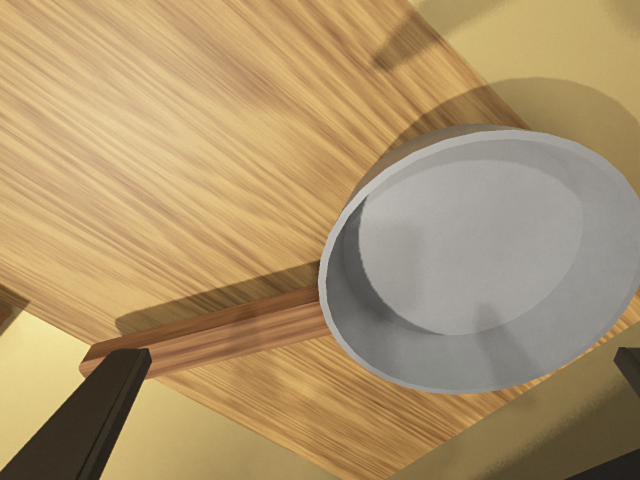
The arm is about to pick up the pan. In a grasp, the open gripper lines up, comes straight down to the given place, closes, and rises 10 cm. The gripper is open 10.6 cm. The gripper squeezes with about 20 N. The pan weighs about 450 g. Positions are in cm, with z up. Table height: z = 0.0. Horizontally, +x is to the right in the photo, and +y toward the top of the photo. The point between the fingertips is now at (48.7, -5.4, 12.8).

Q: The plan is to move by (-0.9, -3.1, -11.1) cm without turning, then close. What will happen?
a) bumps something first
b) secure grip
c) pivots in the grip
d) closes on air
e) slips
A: c

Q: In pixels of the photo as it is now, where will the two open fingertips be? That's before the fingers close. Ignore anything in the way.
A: (222, 230) and (448, 228)

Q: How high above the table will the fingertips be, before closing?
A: 1.7 cm

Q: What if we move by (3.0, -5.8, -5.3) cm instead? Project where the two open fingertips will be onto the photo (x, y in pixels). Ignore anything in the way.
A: (300, 364) and (574, 364)

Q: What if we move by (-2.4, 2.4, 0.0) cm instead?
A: (14, 266) and (533, 262)

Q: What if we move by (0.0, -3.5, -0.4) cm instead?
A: (180, 436) and (566, 437)

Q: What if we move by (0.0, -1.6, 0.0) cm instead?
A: (162, 400) and (593, 400)

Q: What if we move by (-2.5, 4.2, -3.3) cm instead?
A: (61, 133) and (493, 126)

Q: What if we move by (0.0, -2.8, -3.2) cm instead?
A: (200, 345) and (533, 344)
